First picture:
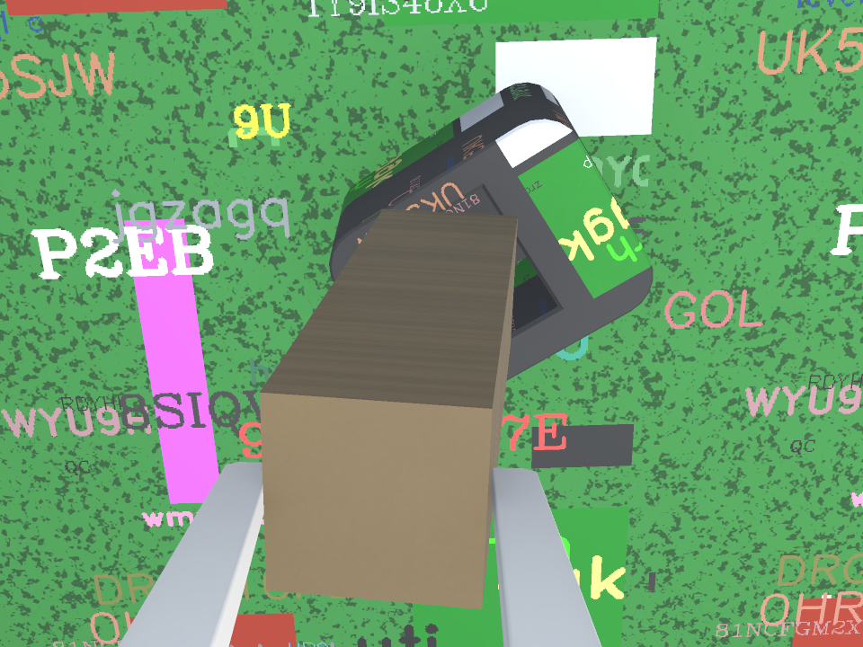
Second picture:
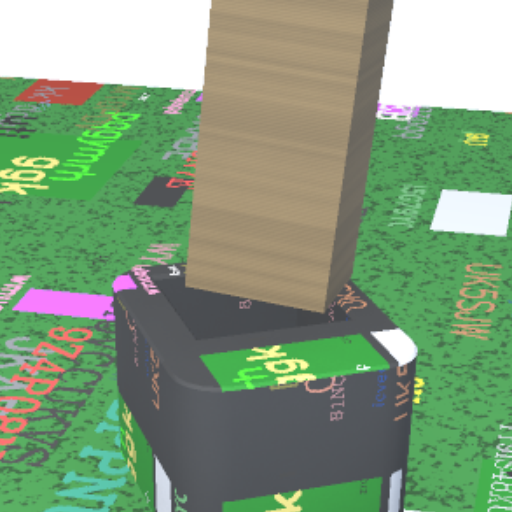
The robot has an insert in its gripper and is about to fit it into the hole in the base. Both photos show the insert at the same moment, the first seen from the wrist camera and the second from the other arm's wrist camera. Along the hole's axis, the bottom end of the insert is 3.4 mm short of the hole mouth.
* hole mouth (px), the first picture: [457, 287]
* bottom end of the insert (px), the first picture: [447, 277]
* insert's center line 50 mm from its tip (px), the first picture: [424, 347]
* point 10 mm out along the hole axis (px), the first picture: [458, 302]
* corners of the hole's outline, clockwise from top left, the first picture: [354, 266], [482, 188], [558, 307], [434, 378]
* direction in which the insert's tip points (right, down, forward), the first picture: [0.11, -0.34, 0.94]
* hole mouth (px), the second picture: [251, 296]
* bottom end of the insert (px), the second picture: [271, 280]
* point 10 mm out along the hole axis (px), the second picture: [252, 256]
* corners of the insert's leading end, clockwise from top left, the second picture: [184, 286], [223, 251], [352, 275], [323, 313]
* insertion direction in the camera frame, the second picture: [-0.01, 0.81, 0.59]
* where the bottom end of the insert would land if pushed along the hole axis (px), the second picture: [270, 294]
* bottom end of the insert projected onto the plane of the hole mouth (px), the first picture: [447, 272]
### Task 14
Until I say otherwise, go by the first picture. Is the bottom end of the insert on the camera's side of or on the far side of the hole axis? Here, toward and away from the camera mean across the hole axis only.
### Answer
camera's side
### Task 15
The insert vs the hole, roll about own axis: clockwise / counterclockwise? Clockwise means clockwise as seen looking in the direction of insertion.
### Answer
clockwise
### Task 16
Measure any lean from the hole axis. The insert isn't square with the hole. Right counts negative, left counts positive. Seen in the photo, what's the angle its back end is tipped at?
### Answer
6°
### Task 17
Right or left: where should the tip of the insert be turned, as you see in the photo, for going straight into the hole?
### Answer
left
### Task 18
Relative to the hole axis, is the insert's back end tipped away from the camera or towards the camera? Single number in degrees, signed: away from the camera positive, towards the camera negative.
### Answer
-5
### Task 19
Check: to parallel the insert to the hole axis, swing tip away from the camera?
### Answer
no
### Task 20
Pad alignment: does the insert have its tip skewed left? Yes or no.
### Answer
no
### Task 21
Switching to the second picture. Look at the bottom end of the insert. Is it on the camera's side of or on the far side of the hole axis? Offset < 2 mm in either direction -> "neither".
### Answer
neither
